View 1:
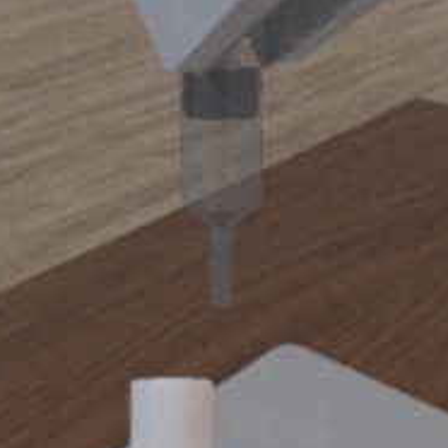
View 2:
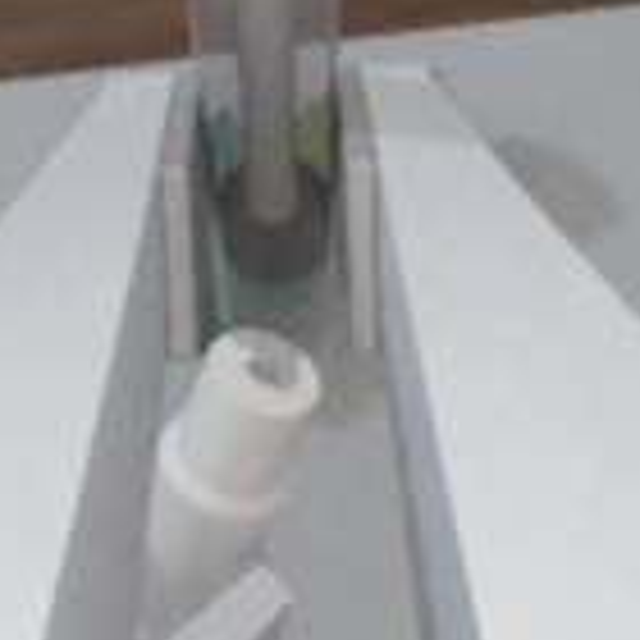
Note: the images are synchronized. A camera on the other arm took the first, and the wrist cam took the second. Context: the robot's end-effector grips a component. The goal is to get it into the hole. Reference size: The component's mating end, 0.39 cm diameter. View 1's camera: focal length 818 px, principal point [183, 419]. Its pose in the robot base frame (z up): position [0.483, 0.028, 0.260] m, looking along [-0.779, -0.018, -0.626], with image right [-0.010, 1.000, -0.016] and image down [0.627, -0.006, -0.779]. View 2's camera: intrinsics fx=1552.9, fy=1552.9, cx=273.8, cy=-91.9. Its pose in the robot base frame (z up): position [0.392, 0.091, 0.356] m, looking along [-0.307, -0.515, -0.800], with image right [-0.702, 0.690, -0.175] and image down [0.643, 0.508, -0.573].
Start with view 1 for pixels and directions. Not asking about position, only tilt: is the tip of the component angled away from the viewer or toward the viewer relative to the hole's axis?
Away

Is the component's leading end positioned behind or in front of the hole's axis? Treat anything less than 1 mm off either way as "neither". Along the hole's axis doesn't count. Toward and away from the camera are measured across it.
In front

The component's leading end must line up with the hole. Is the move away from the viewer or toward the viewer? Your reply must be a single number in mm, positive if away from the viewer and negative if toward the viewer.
11

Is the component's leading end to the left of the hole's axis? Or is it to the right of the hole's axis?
Right

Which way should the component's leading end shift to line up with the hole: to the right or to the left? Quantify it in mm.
Left, 8 mm
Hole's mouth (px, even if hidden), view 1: [171, 381]
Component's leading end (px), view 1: [221, 302]
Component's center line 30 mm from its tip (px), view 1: [221, 95]
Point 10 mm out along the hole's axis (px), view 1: [171, 322]
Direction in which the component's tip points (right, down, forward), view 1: [0.02, 0.90, 0.44]
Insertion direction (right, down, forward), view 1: [0.01, 1.00, -0.03]
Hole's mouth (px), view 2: [265, 371]
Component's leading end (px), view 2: [282, 380]
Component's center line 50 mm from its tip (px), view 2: [267, 86]
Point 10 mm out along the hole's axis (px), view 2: [293, 307]
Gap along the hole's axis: 11 mm
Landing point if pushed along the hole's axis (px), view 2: [248, 456]
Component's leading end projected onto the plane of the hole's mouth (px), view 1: [222, 375]

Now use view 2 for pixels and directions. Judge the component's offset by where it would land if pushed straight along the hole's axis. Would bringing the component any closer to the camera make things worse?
Yes

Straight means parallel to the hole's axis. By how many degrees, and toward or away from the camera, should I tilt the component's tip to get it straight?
25 degrees, toward the camera.
